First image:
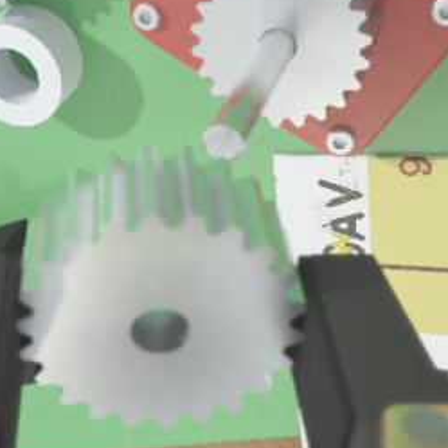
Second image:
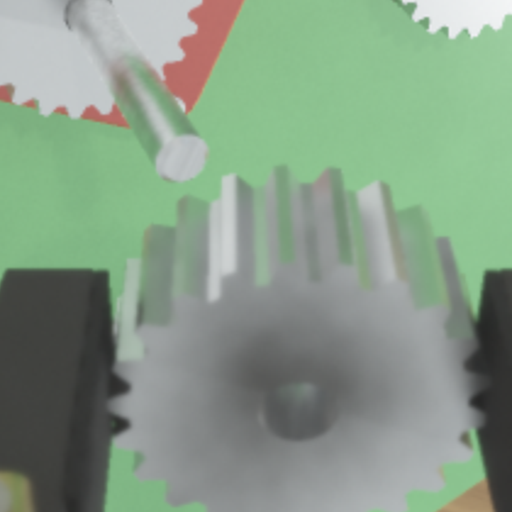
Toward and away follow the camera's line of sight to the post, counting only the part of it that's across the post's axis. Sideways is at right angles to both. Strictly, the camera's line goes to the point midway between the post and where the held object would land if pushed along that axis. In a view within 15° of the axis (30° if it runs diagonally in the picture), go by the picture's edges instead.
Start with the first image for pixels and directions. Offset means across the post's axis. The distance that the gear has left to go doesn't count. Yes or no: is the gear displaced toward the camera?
No
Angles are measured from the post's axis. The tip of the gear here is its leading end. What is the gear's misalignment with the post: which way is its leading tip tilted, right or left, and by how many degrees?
Left, 20 degrees
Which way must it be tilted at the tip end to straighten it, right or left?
right
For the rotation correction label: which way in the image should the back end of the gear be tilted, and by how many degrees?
Left, 20°
